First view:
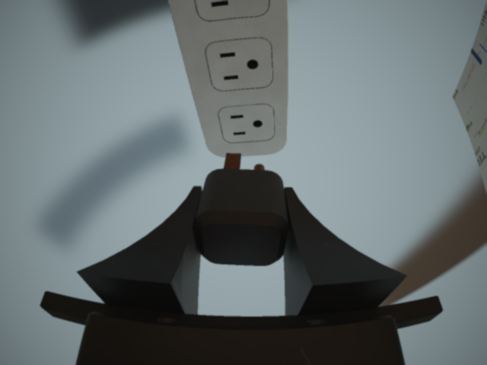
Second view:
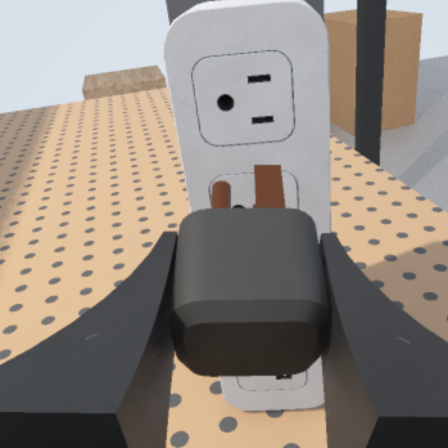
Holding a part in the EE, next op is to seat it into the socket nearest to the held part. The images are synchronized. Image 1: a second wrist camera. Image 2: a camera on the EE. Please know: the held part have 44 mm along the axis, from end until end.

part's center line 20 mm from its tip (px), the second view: (247, 248)
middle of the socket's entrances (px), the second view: (244, 101)
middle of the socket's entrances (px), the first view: (247, 124)
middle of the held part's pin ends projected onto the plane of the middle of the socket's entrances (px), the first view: (244, 109)
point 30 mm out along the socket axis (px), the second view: (240, 131)
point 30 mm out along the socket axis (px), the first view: (248, 165)
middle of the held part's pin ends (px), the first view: (245, 167)

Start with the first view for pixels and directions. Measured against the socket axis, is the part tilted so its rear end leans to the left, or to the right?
left
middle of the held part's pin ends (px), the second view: (245, 186)
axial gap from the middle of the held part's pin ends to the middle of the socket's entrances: 40.0 mm
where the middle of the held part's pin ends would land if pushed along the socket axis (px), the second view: (249, 134)
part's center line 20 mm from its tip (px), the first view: (243, 196)

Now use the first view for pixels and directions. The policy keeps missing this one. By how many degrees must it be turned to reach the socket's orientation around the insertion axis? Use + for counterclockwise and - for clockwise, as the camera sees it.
6°

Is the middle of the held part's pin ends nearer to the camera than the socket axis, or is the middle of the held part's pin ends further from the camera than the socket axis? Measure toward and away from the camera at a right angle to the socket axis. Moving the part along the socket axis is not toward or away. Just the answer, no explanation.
nearer

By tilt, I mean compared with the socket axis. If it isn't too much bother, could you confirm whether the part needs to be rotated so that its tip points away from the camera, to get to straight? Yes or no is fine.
No

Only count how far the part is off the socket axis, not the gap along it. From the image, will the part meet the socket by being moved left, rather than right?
No

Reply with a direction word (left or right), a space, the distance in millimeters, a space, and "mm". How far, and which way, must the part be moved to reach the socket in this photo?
right 1.3 mm

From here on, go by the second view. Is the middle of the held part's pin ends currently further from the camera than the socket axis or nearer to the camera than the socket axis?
further
